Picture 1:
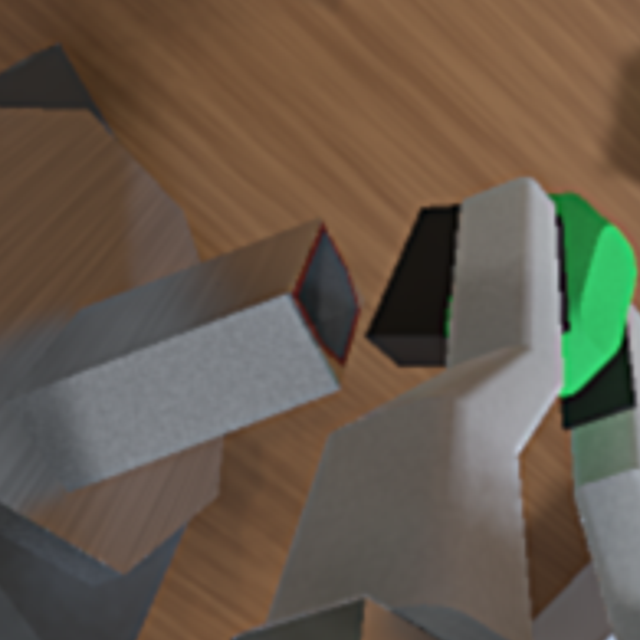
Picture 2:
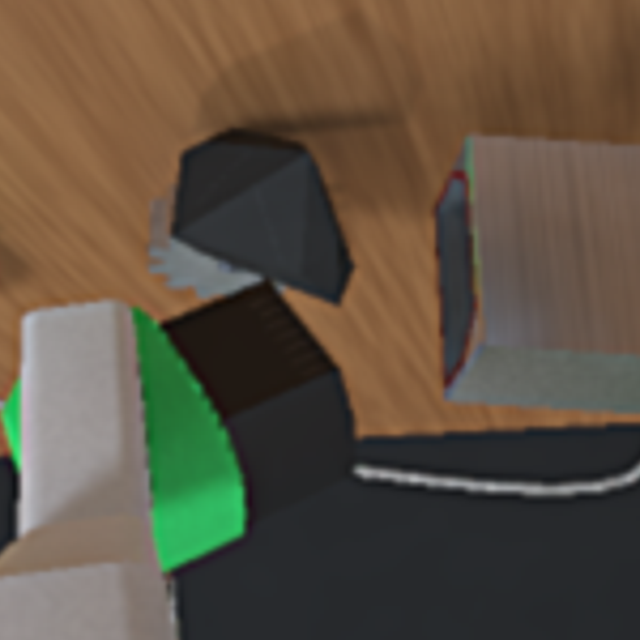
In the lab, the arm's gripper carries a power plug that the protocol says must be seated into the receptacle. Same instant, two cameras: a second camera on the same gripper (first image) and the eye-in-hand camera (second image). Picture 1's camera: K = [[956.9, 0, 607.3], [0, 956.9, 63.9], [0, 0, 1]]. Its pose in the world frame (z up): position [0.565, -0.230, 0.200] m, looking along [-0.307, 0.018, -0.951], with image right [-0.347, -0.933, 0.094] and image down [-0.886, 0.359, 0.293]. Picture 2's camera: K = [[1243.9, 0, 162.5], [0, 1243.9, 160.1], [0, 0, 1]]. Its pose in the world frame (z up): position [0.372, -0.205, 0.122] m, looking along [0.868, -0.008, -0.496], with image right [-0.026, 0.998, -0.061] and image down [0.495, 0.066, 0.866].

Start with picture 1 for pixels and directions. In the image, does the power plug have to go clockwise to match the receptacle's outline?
Yes.
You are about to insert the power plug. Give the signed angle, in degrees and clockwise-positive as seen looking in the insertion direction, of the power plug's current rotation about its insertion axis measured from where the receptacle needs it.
-22.0°
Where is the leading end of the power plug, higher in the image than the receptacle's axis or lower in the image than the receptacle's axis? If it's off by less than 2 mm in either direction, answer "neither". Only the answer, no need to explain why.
Lower
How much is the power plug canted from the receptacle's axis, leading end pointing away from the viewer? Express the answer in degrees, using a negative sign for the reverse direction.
+25.7
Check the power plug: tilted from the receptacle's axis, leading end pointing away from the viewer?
Yes
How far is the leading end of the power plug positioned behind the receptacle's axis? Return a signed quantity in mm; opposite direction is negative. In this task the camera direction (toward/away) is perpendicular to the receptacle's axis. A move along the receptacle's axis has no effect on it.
-11.4
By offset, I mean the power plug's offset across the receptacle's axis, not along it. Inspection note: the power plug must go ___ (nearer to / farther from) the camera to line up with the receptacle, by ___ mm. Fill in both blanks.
Farther from, 11.4 mm
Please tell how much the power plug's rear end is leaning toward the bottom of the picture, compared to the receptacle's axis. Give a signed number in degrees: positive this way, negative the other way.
+14.5
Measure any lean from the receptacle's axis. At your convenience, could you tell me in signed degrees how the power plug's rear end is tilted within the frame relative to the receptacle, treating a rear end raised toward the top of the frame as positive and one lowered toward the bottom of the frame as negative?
-14.5°
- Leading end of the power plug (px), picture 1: (418, 294)
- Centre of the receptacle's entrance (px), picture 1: (330, 297)
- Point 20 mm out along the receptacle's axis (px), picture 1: (446, 253)
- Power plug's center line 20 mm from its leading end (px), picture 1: (532, 291)
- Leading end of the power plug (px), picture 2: (305, 363)
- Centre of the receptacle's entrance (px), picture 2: (454, 269)
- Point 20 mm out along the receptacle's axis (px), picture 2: (279, 257)
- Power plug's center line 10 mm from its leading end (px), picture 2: (224, 399)
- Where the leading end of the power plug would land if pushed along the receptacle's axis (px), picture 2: (458, 373)
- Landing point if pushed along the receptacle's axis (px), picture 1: (313, 334)
